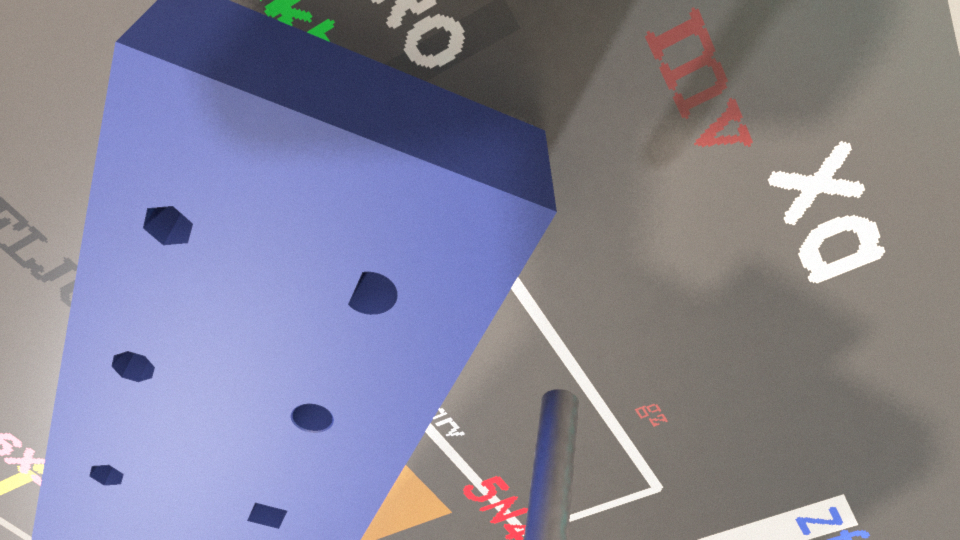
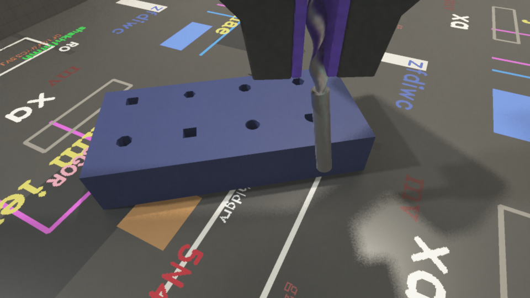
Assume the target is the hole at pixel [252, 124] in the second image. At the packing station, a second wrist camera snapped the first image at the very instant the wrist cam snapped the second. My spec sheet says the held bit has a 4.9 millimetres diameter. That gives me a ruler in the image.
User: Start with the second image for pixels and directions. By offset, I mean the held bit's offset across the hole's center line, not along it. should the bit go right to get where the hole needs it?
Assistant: no
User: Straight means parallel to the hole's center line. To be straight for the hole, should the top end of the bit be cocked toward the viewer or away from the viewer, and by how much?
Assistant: Toward the viewer, 4°
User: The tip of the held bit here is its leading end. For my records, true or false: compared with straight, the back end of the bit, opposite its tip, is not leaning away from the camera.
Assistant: False
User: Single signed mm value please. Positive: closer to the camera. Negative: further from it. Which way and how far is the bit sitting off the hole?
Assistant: 22.5
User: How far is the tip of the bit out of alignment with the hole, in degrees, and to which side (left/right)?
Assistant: 9 degrees, right
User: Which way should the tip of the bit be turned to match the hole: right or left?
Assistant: Left
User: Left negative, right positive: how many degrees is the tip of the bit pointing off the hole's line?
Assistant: 9°
